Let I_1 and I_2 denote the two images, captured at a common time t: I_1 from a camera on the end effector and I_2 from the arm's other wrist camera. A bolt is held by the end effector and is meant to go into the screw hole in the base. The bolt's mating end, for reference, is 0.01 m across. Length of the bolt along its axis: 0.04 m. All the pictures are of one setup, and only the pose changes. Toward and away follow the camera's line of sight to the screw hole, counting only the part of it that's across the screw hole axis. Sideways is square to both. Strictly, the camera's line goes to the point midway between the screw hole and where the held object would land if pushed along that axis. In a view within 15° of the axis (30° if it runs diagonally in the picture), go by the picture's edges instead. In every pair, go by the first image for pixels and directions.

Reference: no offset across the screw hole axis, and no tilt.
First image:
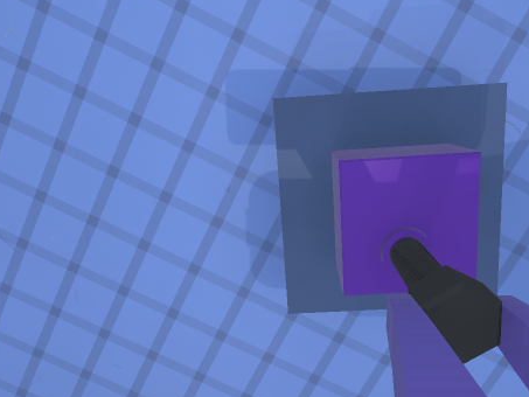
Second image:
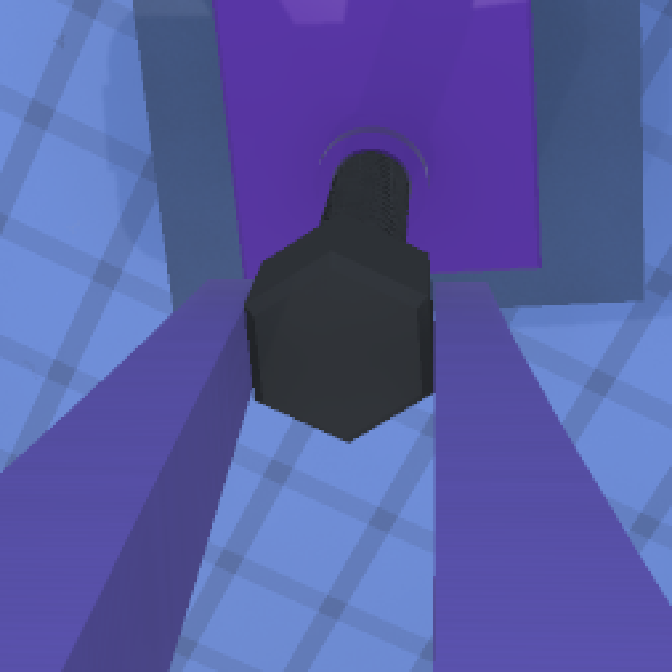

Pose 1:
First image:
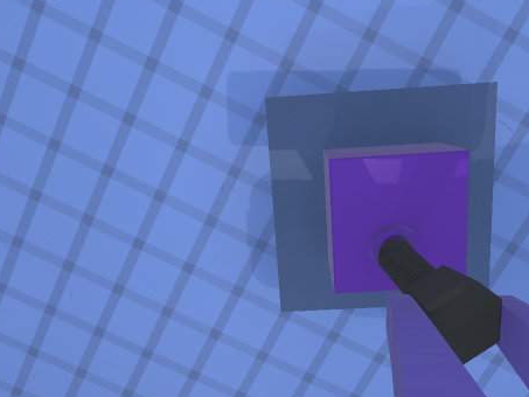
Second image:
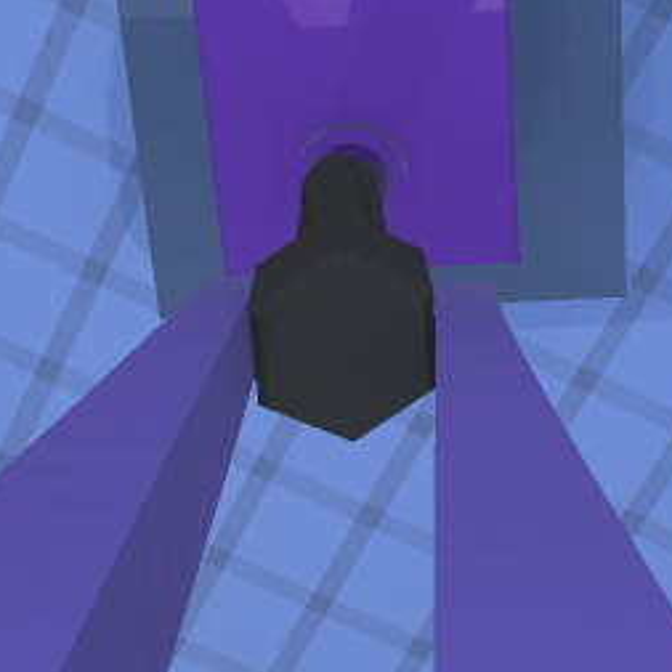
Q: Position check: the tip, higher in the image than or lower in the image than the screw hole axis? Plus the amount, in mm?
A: 0.8 mm lower
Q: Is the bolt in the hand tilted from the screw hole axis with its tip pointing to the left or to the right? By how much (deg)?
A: 6.4° left
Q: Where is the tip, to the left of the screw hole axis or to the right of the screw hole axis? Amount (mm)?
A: 1.2 mm left

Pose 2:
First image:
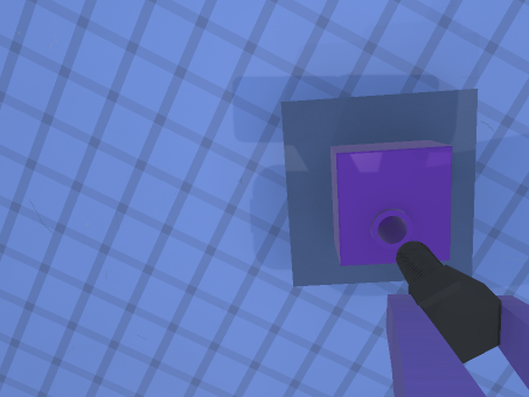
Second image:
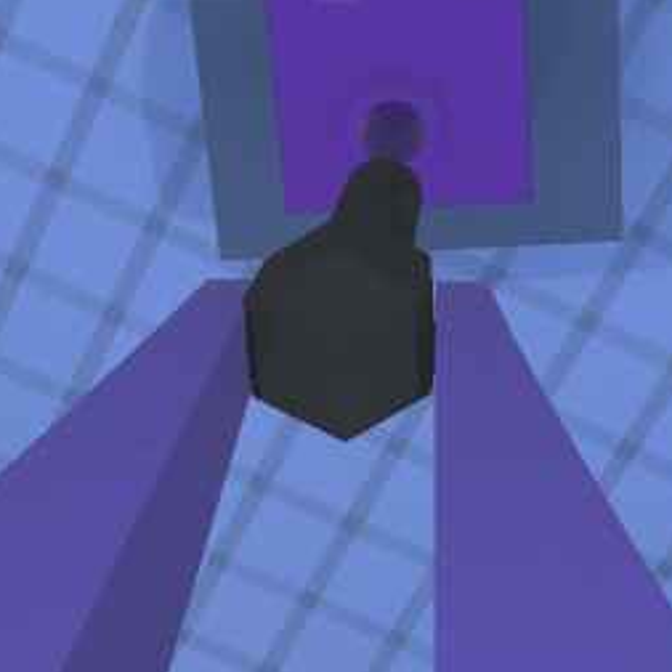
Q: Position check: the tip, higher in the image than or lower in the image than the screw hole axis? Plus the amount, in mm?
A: 0.0 mm
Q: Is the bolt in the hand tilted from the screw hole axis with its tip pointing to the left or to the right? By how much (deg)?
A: 2.8° right
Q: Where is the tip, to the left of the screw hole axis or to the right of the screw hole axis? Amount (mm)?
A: 0.0 mm

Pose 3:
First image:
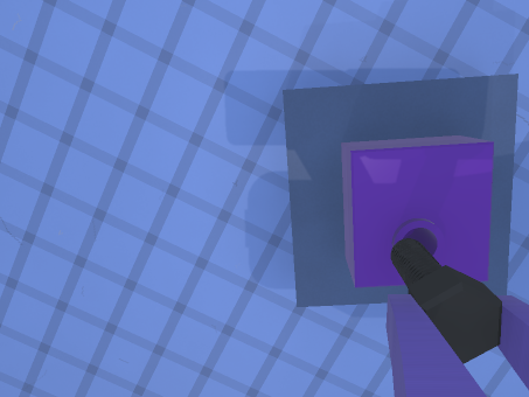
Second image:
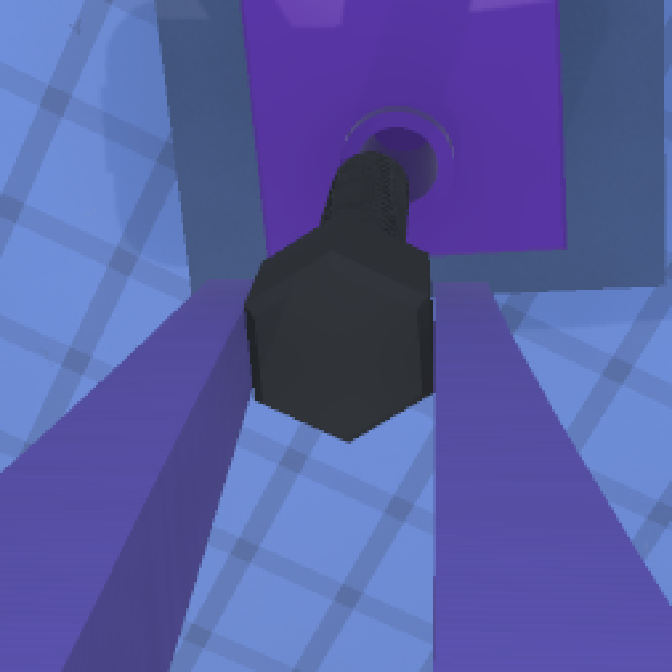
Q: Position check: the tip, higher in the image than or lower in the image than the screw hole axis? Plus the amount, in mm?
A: 2.7 mm lower
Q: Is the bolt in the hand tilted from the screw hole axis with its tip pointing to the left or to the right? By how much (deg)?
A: 0.0°
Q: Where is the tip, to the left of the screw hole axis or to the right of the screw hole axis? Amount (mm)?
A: 3.3 mm left

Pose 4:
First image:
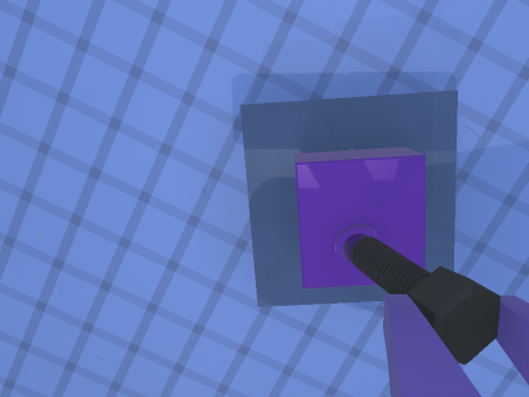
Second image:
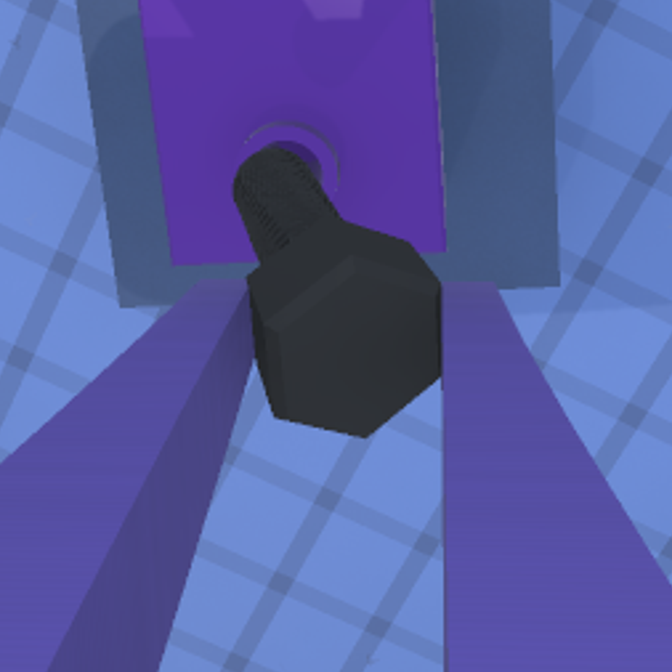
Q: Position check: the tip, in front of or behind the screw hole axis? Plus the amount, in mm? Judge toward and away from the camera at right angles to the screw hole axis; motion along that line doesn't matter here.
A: 2.7 mm in front
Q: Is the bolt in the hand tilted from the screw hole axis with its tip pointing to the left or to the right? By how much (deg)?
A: 17.7° left
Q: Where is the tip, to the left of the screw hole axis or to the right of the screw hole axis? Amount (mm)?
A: 1.4 mm right

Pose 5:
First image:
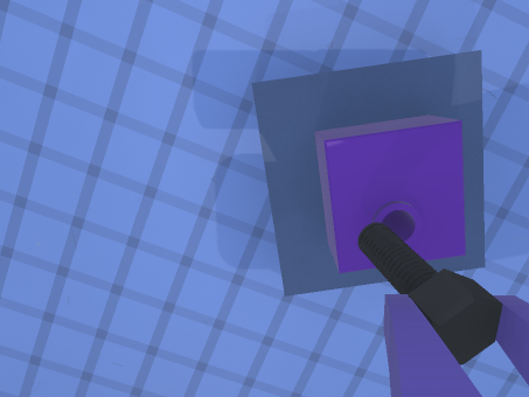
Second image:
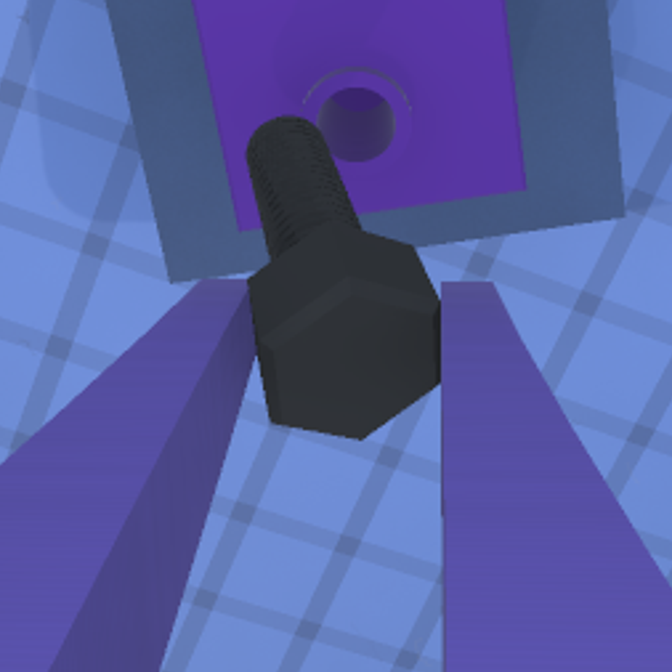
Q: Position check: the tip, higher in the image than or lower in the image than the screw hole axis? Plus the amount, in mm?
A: 1.2 mm lower
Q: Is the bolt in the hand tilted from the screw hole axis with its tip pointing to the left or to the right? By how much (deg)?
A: 13.7° left
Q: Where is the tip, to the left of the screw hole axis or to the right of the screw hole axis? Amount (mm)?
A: 8.6 mm left
